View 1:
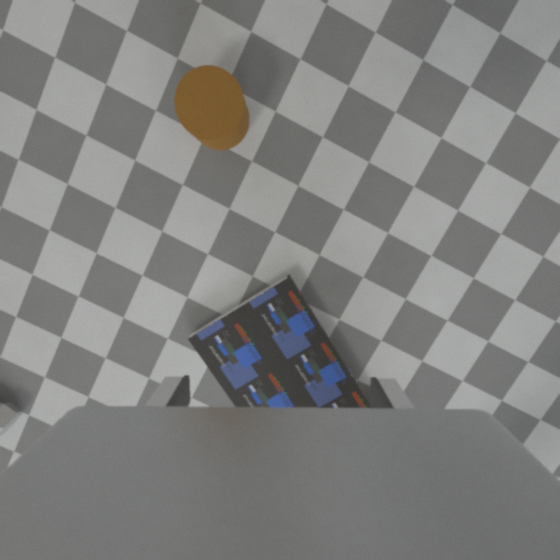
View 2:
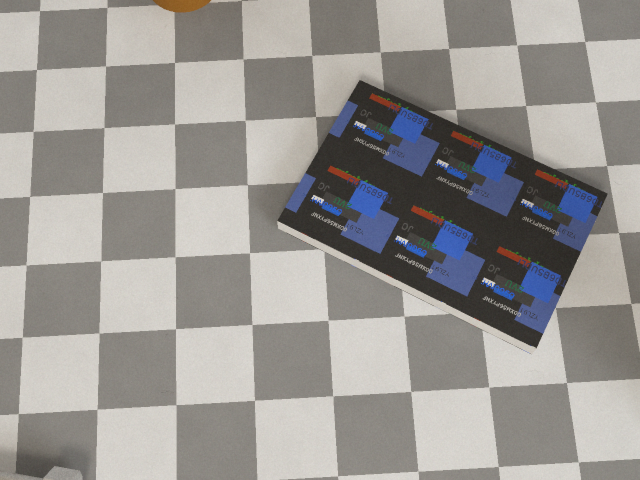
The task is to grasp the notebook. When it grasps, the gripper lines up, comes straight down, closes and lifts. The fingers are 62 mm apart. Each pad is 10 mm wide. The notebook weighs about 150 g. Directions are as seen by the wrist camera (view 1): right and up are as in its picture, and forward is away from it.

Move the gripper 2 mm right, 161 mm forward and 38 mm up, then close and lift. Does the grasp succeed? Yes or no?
No

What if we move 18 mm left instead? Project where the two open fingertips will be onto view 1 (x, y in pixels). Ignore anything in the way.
(139, 388) and (318, 389)

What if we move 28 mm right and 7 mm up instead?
(272, 368) and (451, 369)

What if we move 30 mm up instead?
(190, 302) and (369, 304)
